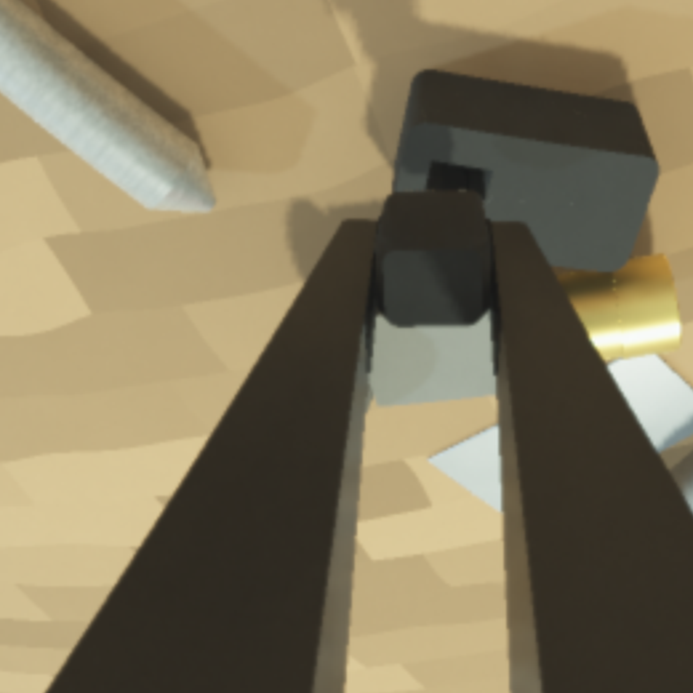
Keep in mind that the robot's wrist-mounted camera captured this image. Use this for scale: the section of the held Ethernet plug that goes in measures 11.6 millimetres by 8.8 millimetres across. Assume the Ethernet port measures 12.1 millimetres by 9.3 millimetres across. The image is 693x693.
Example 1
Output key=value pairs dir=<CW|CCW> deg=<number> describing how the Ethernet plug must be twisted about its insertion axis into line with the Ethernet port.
dir=CW deg=13
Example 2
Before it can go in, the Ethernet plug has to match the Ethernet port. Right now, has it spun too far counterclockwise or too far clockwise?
counterclockwise
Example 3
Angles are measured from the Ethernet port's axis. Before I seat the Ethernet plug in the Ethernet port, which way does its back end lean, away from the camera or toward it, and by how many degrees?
Toward the camera, by 20 degrees.
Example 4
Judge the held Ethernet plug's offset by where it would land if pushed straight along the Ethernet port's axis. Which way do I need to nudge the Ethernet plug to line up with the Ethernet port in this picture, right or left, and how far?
Right, 4.4 mm
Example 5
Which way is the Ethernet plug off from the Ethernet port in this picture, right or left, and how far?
Left, 4.4 mm
